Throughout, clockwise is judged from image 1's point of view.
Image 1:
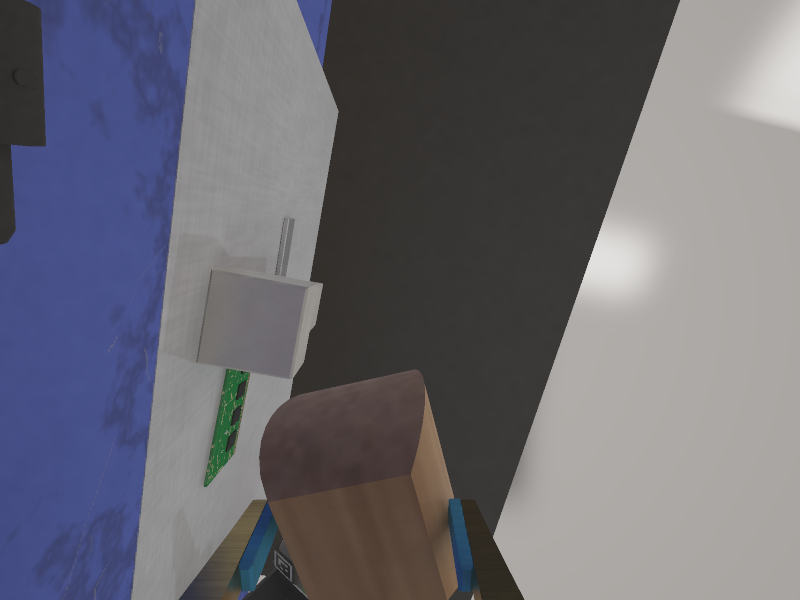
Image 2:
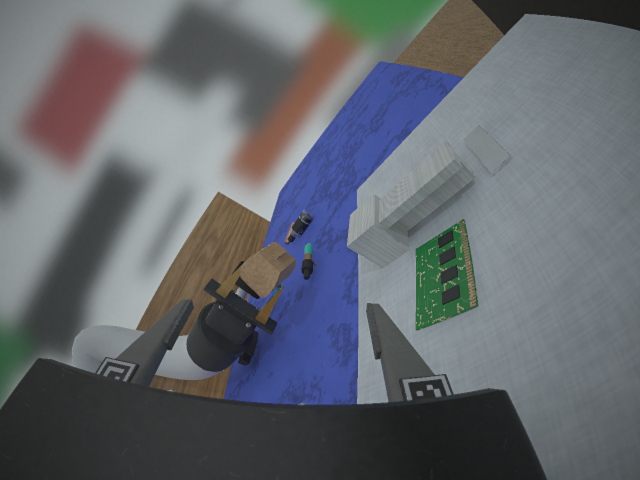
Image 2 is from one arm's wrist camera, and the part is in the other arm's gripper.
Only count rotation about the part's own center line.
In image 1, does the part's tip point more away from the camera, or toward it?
away
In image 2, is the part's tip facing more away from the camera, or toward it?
toward
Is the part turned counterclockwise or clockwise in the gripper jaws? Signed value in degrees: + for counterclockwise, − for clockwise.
14
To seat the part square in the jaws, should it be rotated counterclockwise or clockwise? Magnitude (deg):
clockwise, 14 degrees
